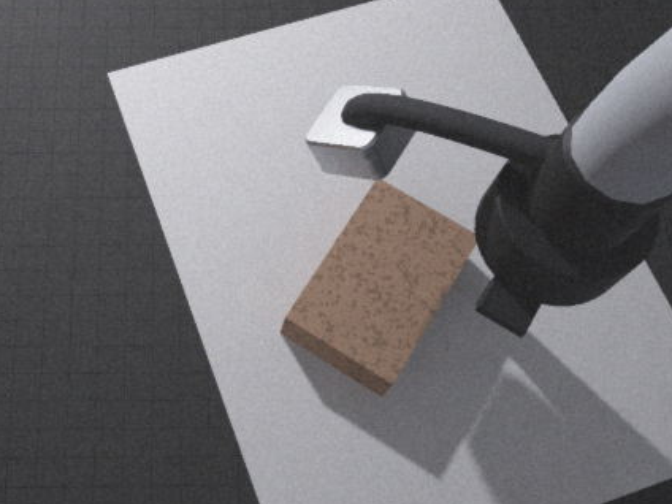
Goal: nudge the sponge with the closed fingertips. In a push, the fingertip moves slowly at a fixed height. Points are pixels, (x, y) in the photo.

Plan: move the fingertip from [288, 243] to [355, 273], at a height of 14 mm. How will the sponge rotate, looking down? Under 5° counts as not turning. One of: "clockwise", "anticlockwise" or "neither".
neither
